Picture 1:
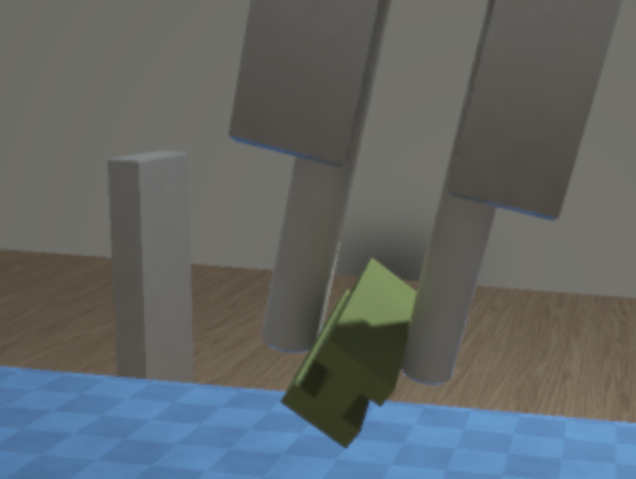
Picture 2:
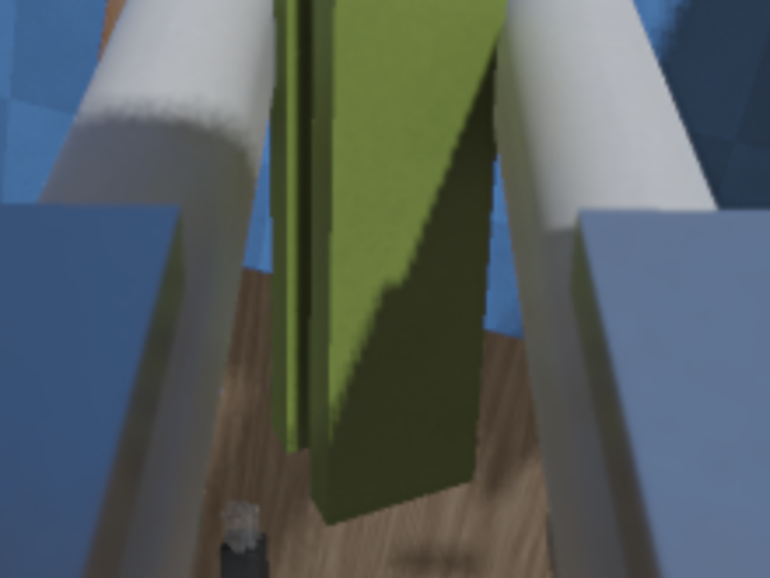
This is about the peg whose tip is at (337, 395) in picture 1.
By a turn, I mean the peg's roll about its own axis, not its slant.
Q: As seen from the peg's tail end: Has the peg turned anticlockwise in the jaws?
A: yes
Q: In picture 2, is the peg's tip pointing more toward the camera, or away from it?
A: away
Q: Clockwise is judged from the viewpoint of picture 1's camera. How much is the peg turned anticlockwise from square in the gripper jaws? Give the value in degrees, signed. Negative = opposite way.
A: -24
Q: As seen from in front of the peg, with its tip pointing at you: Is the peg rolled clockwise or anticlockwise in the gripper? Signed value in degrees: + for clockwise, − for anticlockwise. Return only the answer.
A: 24
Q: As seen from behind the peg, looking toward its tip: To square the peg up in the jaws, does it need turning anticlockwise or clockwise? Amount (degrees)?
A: 24° clockwise
